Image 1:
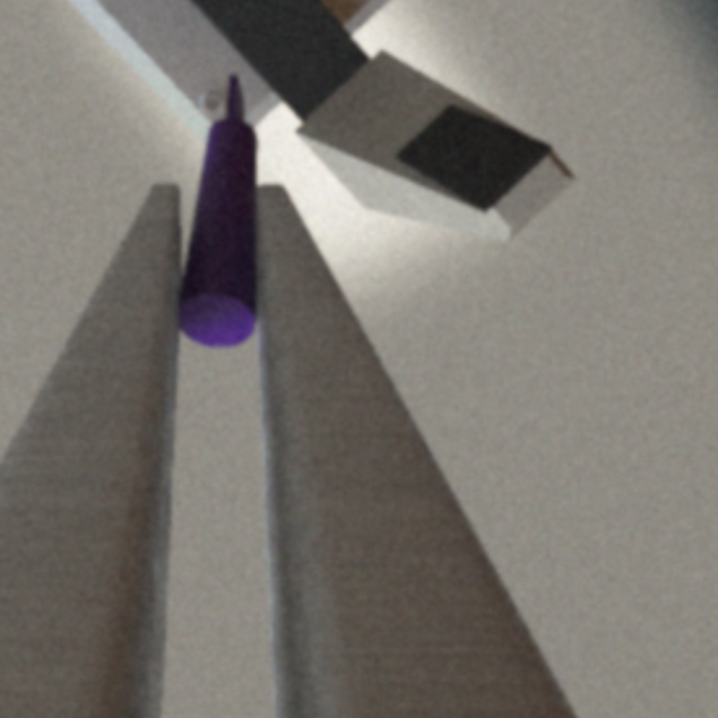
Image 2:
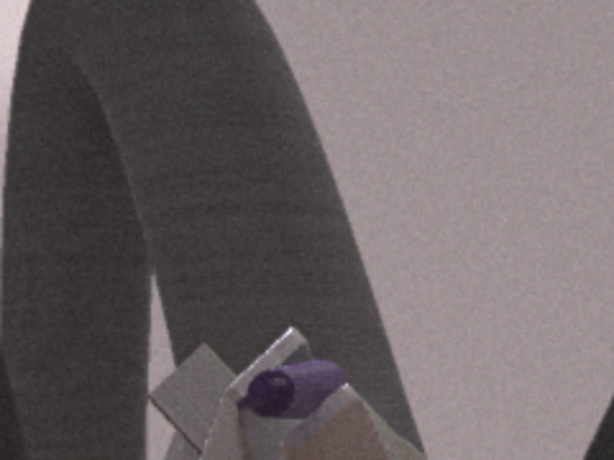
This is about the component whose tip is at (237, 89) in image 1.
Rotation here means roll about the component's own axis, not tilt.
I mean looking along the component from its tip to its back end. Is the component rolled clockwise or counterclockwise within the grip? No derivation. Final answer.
Clockwise
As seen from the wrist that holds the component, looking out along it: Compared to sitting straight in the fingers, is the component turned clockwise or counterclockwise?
Counterclockwise
